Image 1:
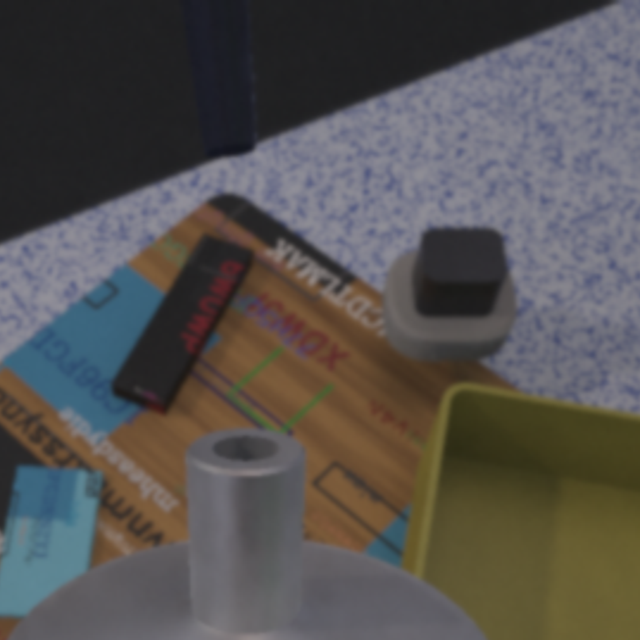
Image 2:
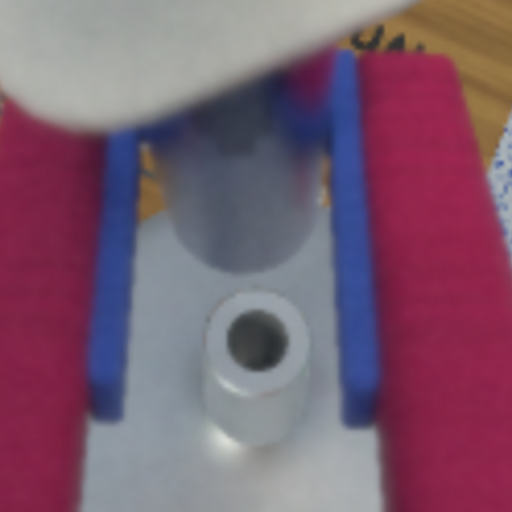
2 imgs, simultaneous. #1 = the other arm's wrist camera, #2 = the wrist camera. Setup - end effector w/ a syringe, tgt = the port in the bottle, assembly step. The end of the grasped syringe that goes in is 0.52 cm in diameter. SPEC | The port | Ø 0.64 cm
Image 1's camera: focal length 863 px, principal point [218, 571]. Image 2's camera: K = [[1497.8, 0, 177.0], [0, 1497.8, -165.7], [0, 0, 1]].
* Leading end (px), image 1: [231, 150]
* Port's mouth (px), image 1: [245, 448]
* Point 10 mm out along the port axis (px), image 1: [246, 341]
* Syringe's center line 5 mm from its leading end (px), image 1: [223, 80]
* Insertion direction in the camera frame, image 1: [0.01, 0.87, 0.50]
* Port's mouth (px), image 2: [257, 340]
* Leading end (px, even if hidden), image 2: [247, 244]
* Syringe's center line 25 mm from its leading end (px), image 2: [240, 176]
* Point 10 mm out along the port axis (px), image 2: [259, 305]
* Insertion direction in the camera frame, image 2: [0.03, 0.61, 0.79]
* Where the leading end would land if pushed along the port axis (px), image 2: [244, 340]
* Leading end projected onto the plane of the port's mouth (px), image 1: [233, 446]

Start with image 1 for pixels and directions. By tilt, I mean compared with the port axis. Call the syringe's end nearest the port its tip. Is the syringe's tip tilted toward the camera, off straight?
No.

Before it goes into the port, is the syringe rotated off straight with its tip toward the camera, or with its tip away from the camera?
It's rotated with its tip away from the camera.

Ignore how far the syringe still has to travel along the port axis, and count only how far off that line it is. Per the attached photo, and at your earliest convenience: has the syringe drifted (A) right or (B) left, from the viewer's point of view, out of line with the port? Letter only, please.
B

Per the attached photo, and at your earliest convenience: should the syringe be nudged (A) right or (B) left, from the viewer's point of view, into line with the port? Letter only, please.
A

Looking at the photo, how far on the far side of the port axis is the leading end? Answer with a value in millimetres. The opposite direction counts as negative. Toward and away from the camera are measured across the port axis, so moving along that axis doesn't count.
0.5
